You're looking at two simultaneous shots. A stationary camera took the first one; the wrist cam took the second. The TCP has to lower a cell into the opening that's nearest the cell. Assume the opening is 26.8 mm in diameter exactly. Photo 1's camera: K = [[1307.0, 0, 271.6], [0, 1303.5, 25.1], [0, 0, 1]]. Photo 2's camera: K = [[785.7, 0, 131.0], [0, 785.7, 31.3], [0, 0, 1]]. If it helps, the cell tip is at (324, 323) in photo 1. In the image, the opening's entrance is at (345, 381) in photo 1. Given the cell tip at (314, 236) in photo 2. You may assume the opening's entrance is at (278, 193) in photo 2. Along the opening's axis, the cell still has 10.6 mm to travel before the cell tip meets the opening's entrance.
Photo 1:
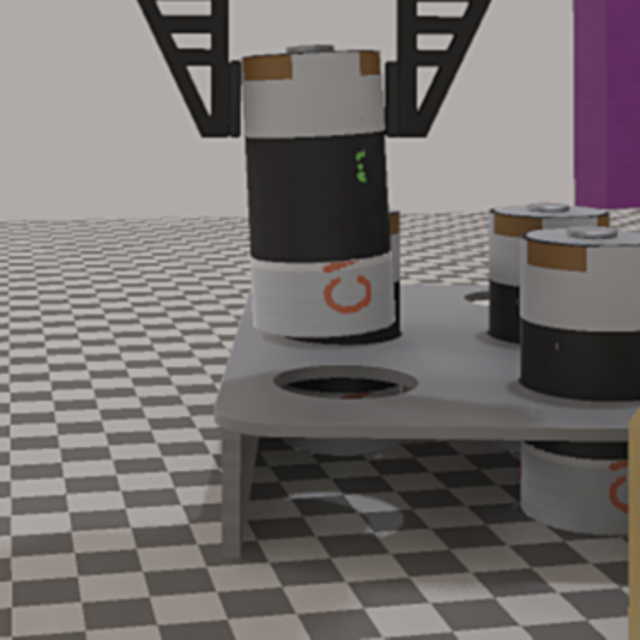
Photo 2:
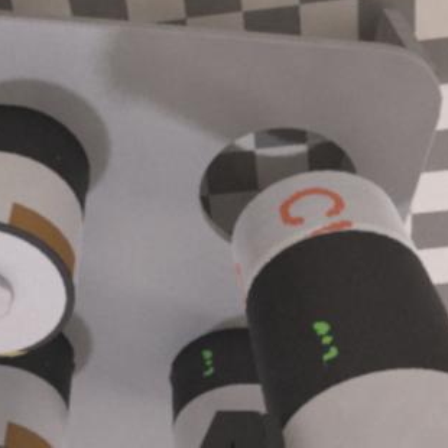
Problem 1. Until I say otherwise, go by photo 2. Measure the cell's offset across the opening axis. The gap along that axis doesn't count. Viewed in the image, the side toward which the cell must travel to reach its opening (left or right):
Left

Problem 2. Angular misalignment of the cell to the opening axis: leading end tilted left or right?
left

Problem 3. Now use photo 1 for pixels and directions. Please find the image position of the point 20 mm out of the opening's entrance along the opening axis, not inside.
(345, 271)

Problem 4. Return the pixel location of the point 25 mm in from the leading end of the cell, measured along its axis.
(317, 187)

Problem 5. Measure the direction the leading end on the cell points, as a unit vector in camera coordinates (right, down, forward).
[0.05, 1.00, -0.04]

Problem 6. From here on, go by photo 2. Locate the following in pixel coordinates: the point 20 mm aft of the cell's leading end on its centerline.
(350, 340)

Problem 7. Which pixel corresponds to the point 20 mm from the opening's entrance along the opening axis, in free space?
(298, 282)

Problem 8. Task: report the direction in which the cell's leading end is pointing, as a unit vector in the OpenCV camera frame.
[-0.04, -0.46, 0.89]

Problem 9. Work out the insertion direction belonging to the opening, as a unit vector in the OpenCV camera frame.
[0.02, -0.46, 0.89]

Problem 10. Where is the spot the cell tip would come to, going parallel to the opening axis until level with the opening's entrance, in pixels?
(302, 192)

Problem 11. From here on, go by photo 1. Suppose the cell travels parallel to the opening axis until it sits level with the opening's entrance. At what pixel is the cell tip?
(324, 381)
